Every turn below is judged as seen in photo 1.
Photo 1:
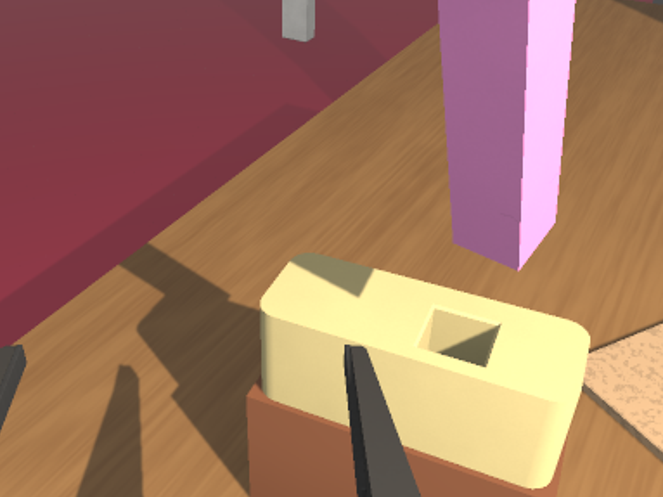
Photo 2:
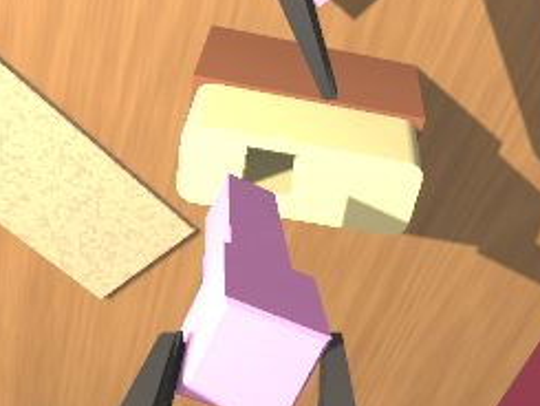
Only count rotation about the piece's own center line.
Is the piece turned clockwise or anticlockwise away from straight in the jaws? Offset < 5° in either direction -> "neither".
Clockwise
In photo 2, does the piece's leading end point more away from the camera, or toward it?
Away
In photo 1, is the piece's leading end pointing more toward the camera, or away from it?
Away
